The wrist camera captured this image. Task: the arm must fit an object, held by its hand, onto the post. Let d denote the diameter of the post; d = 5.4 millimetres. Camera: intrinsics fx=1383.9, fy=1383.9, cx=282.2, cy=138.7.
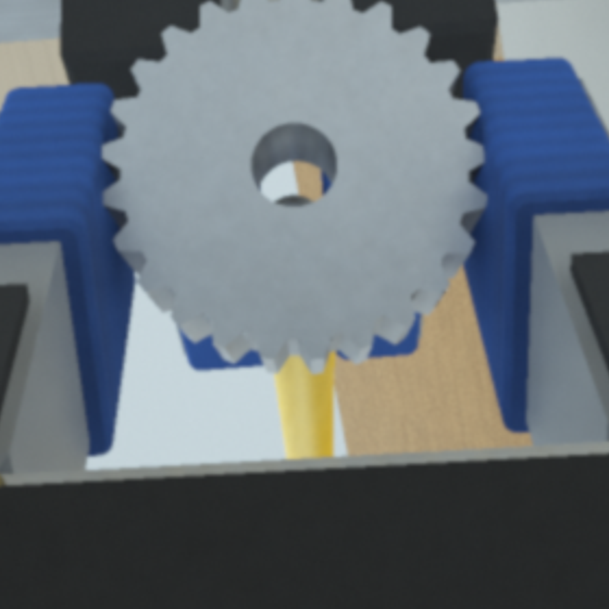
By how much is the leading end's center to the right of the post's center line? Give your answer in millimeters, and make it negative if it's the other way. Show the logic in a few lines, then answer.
Leading end at [296, 199], post at [293, 219]
Gap along the axis ≈ 4.1 mm
Pushed straight on, it lands at [297, 216]
Its miss has a component of 4.2 px to the right
Scale that way ≈ 11.58 px/mm
Offset = 4.2 / 11.58 = 0.4 mm
Answer: 0.4
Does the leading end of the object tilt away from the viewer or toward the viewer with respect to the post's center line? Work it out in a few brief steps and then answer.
Leading end at [296, 199]
10 mm back along its center line: [294, 172]
If it were straight, that would be at [293, 151]
The difference has a component of 19.9 px toward the viewer
At about 11.98 px/mm, that's 19.9 / 11.98 = 1.7 mm
Its back end leans asin(1.7 / 10) = 10° that way, so its leading end points away from the viewer
Answer: Away
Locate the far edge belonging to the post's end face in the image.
[292, 201]
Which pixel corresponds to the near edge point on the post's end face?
[294, 236]
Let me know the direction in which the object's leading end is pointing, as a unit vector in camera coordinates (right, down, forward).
[0.02, 0.25, 0.97]
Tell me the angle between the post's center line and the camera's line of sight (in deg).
21 deg
